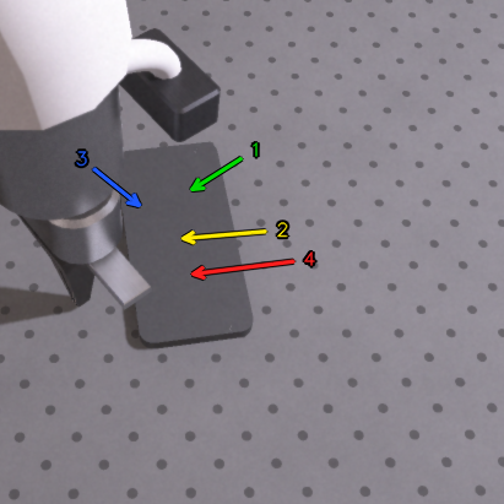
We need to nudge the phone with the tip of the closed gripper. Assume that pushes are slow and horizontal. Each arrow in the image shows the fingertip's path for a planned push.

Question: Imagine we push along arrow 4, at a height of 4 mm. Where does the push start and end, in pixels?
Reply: From [292, 261] to [193, 273]

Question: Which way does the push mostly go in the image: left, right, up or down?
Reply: left

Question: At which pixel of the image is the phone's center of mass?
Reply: [180, 239]

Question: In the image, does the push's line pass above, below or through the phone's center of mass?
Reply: Below it

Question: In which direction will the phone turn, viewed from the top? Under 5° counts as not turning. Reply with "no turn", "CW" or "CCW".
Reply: CW
